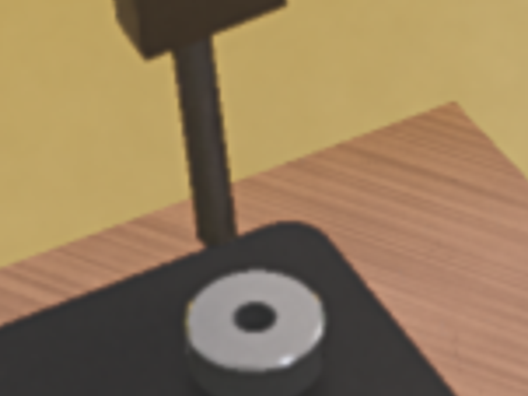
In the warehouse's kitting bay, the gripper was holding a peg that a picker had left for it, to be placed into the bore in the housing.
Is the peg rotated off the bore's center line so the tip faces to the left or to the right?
Right
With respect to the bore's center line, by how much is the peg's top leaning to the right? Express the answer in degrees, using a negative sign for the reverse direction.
-4
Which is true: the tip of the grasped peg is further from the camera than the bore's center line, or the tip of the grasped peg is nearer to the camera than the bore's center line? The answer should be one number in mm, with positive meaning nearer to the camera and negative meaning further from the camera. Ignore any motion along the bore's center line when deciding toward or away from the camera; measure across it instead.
0
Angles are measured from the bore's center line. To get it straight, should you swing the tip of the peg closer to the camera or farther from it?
farther
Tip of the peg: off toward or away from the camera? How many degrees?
Toward, 15°
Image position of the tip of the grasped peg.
x=218, y=239
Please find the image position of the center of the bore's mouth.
x=254, y=317
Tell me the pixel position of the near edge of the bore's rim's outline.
x=255, y=333
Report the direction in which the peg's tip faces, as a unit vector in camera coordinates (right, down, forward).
[0.10, 0.93, 0.35]
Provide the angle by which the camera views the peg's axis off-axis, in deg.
62°
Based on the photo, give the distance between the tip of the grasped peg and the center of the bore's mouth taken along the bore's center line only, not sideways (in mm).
12 mm
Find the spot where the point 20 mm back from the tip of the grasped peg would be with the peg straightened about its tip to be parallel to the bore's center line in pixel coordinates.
x=210, y=102
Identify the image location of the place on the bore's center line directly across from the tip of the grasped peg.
x=251, y=240
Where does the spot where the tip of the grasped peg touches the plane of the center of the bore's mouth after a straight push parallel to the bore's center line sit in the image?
x=222, y=316
